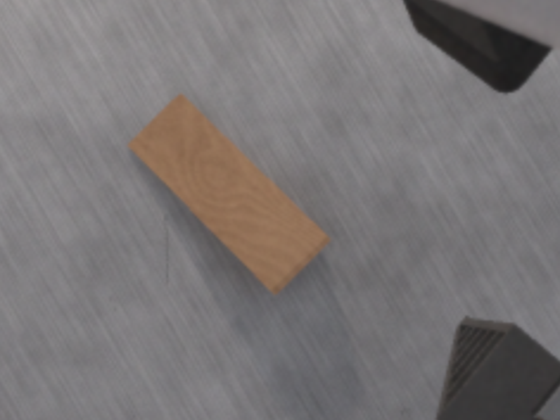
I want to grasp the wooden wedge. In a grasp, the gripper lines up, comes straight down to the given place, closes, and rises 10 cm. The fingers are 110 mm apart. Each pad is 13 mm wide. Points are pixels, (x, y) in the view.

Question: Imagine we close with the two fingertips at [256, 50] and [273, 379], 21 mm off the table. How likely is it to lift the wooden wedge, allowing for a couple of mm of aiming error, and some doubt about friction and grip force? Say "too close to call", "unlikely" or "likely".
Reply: too close to call
